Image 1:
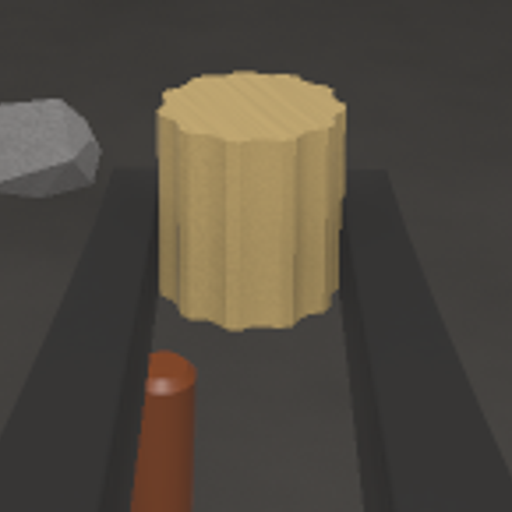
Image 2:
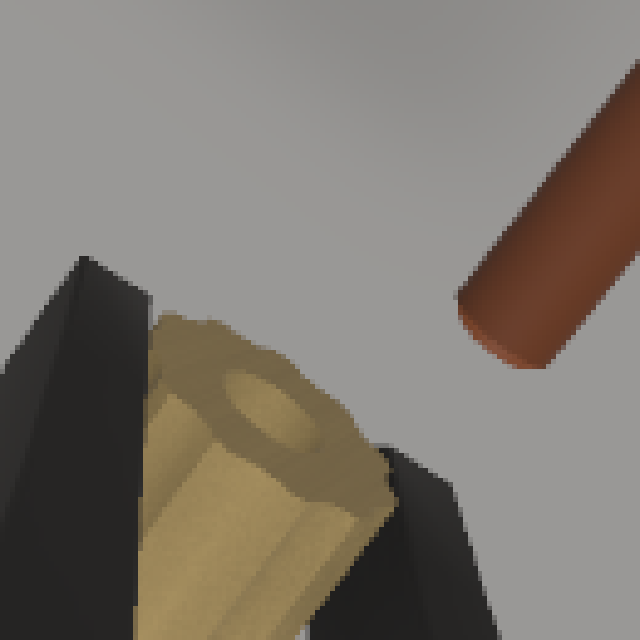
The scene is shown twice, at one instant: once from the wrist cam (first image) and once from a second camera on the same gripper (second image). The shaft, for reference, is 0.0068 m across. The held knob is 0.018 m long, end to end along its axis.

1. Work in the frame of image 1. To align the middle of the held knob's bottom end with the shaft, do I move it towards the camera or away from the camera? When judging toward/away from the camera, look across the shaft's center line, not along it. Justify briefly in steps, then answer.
Image 1: leading end at (249, 281), shaft at (163, 365)
Image 2: leading end at (273, 411), shaft at (492, 341)
Let g be the gap along the axis, d the offset away from image 1's camera, and s the offset to the right in image 1
s ≈ 8.3 mm
In image 1 it looks 7.7 mm out along the axis: 0.83 g + 0.55 d - 0.02 s = 7.7
In image 2 it looks 11.2 mm out along the axis: 0.97 g - 0.24 d + 0.08 s = 11.2
Solving: g = 10.5 mm, d = -1.5 mm
Answer: Away
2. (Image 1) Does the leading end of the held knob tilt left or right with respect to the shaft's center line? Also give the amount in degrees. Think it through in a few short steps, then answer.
Leading end at (249, 281)
10 mm back along its center line: (250, 186)
If it were straight, that would be at (253, 186)
The difference has a component of 2.5 px left
At about 10.48 px/mm, that's 2.5 / 10.48 = 0.2 mm
Its rear end leans asin(0.2 / 10) = 1° that way, so its leading end points right
Answer: 1 deg right
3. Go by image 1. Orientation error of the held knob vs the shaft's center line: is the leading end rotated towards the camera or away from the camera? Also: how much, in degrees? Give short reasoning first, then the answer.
Leading end at (249, 281)
10 mm back along its center line: (250, 186)
If it were straight, that would be at (253, 186)
The difference has a component of 0.7 px away from the camera
At about 4.73 px/mm, that's 0.7 / 4.73 = 0.1 mm
Its rear end leans asin(0.1 / 10) = 1° that way, so its leading end points towards the camera
Answer: 1 deg towards
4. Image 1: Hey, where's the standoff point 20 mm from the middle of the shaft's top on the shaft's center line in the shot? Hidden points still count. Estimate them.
(166, 182)
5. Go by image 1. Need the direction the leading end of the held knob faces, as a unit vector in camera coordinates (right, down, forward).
[-0.01, 0.97, 0.23]
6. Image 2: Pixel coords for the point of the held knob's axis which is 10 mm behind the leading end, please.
(178, 540)
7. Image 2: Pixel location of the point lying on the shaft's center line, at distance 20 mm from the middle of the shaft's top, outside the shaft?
(293, 594)
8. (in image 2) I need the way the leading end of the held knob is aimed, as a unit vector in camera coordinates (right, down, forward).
[0.56, -0.81, -0.19]
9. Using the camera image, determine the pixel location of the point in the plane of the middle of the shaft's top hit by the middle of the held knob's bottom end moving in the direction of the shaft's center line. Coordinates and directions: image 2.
(379, 273)
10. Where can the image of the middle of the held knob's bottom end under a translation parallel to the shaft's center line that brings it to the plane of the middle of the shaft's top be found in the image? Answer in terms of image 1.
(246, 376)
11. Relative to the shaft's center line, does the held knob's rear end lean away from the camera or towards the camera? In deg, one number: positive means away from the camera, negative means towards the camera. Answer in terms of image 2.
1
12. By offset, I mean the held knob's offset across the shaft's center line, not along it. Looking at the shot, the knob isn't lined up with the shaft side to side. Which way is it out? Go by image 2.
Left
